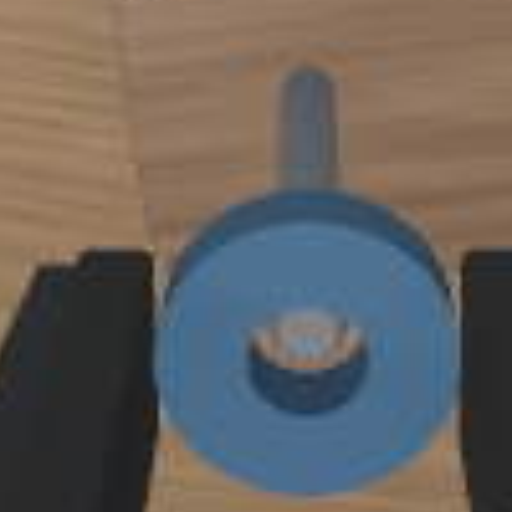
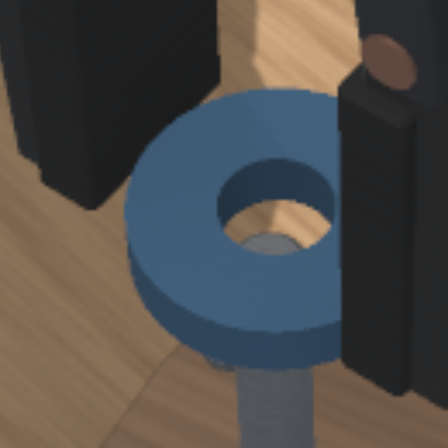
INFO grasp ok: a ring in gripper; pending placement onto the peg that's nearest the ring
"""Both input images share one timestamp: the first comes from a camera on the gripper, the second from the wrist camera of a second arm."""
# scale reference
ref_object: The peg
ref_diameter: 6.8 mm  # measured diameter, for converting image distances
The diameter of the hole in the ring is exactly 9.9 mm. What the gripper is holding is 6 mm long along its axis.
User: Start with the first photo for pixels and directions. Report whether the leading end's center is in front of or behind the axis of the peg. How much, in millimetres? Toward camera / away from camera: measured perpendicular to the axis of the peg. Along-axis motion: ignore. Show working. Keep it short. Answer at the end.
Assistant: The first photo: leading end at (307, 320), peg at (308, 333)
The second photo: leading end at (278, 247), peg at (269, 259)
Let g be the gap along the axis, d the offset away from the first photo's camera, and s the offset to the right in the first photo
s ≈ 0.0 mm
In the first photo it looks -1.0 mm out along the axis: 0.56 g + 0.83 d = -1.0
In the second photo it looks 1.0 mm out along the axis: 0.59 g - 0.63 d - 0.51 s = 1.0
Solving: g = 0.2 mm, d = -1.4 mm
Answer: in front, 1.4 mm
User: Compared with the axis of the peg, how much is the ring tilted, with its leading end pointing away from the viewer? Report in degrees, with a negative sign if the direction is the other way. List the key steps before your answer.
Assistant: If it were straight, the ring would be seen about 34° from end-on
It's seen about 34° from end-on
Its rear end leans 34 - 34 = 0°
Answer: 0
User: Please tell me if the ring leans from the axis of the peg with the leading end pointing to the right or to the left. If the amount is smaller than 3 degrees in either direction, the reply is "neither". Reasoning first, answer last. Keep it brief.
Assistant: Leading end at (307, 320)
10 mm back along its center line: (308, 397)
If it were straight, that would be at (307, 397)
The difference has a component of 0.3 px to the right
At about 12.71 px/mm, that's 0.3 / 12.71 = 0.0 mm
Its rear end leans asin(0.0 / 10) = 0° that way
Answer: neither
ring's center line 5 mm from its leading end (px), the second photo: (276, 211)
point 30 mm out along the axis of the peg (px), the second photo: (258, 28)
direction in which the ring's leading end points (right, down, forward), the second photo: [0.03, 0.63, 0.77]
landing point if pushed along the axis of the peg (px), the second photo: (278, 248)
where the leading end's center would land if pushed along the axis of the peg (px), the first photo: (307, 319)
